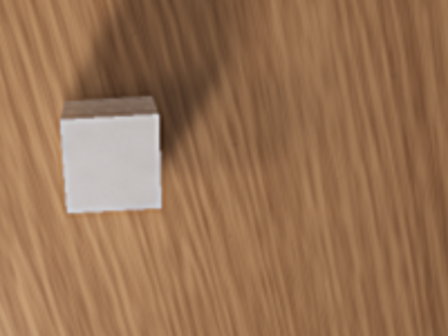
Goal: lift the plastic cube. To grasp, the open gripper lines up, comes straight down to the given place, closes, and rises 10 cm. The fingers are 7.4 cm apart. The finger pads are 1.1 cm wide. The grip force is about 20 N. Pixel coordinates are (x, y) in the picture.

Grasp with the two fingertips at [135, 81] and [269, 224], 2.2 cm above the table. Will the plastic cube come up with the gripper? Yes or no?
No
